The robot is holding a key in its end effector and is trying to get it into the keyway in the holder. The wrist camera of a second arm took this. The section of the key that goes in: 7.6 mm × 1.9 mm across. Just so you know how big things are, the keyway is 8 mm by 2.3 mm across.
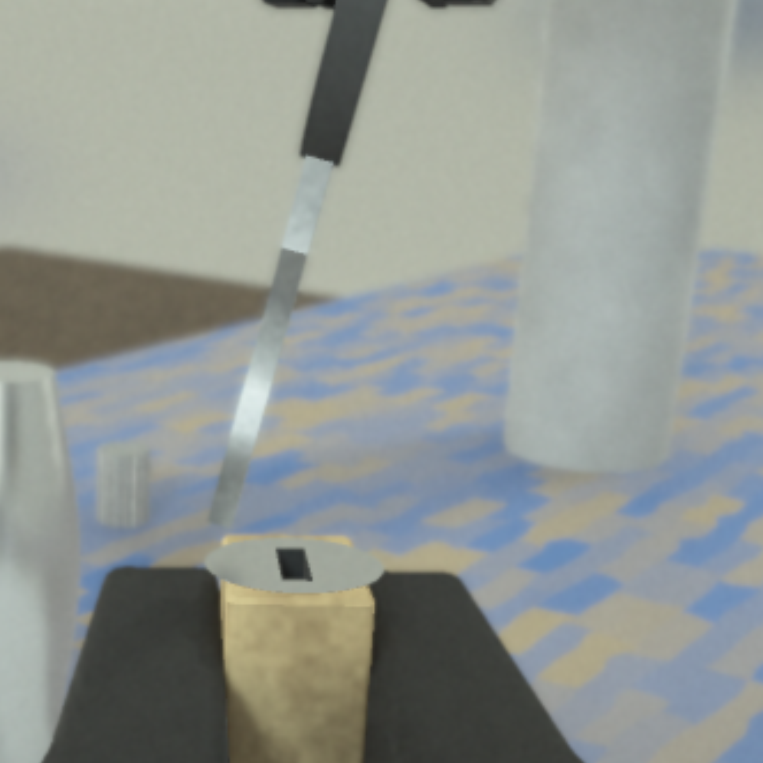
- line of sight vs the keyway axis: 72.1 degrees
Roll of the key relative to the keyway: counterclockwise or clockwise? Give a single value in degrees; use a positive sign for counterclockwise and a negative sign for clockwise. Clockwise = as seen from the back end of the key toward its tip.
-7.4
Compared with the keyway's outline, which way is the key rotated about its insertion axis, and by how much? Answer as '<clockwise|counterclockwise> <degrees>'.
clockwise 7.4
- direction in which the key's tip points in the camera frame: [-0.23, 0.88, 0.41]
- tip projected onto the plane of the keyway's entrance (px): (219, 549)
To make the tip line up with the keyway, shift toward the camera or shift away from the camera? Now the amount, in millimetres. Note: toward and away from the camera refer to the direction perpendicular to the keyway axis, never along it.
toward, 3 mm
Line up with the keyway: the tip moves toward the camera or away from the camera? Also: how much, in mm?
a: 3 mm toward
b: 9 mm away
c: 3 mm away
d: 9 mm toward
a
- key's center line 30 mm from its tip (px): (328, 132)
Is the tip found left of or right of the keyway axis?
left
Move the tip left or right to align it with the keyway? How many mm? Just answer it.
right, 6 mm
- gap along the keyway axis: 2 mm
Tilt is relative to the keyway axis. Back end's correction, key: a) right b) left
b
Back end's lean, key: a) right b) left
a
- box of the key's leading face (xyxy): [207, 512, 234, 528]
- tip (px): (220, 520)
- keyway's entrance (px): (293, 564)
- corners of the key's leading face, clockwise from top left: (210, 512), (234, 518), (231, 528), (207, 521)
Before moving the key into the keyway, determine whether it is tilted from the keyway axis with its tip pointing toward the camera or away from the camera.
away
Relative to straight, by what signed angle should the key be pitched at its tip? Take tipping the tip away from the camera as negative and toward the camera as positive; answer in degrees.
+4.4°
